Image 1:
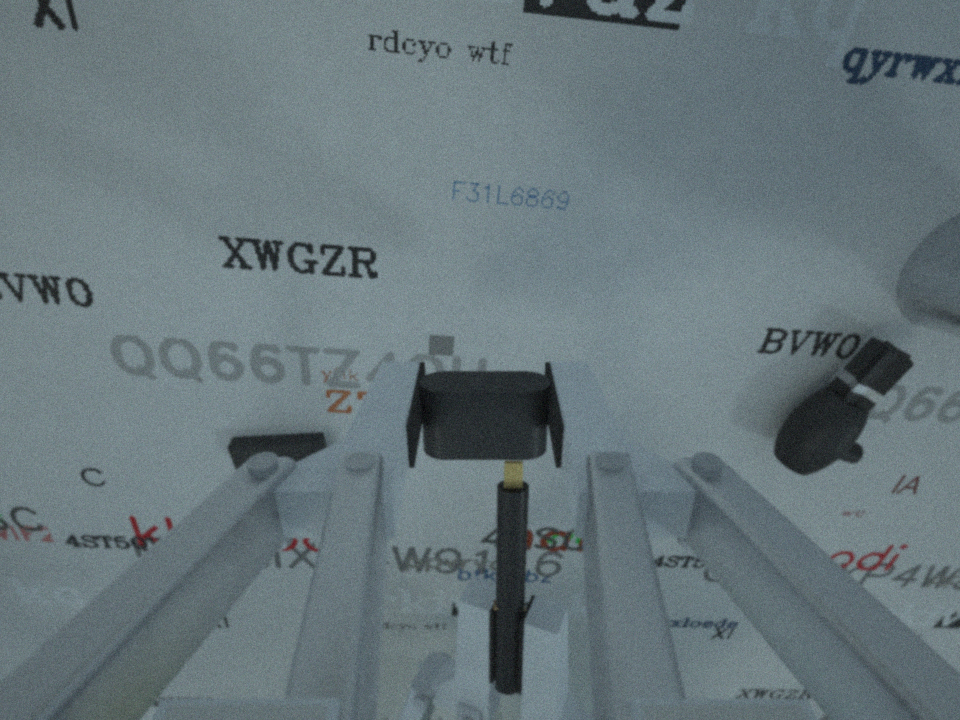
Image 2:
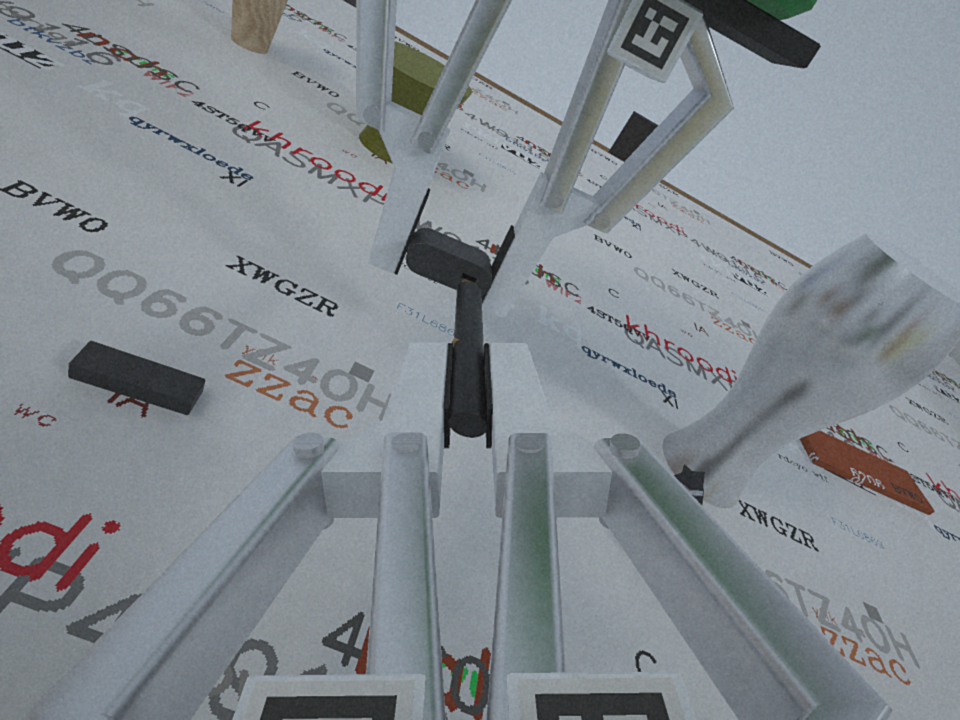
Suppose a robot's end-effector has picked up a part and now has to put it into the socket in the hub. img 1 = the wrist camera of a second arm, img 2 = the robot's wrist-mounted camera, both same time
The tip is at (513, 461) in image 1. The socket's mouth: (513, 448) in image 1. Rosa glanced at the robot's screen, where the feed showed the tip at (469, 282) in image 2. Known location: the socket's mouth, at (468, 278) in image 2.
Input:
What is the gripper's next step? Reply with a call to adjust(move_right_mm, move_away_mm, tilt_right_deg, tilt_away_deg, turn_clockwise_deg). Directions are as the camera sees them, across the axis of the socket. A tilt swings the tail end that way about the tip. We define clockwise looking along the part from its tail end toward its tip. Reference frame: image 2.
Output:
adjust(-0.1, -0.1, 0, 0, 0)
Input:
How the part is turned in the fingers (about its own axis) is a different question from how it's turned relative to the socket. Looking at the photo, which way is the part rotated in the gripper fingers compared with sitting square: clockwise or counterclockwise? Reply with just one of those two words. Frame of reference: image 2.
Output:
clockwise
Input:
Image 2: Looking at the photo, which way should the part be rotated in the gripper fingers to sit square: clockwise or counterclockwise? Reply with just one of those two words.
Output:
counterclockwise
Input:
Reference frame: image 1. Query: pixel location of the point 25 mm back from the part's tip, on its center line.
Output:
(511, 551)
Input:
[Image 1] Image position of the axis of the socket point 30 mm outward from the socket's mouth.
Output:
(510, 556)
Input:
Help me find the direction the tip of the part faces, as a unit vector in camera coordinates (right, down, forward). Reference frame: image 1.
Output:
[0.00, -0.92, -0.40]
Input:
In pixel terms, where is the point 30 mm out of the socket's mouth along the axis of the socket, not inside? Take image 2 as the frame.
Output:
(468, 320)
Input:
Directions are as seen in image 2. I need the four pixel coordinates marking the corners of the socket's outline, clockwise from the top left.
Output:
(463, 273), (476, 278), (474, 283), (460, 277)
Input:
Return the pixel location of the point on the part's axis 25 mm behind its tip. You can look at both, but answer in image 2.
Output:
(468, 318)
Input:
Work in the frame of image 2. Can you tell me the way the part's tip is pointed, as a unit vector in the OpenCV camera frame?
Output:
[-0.02, -0.48, 0.88]
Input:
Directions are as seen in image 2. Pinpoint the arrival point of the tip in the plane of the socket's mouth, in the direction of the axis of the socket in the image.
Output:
(469, 278)
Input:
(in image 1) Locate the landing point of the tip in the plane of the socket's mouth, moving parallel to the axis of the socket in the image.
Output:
(514, 448)
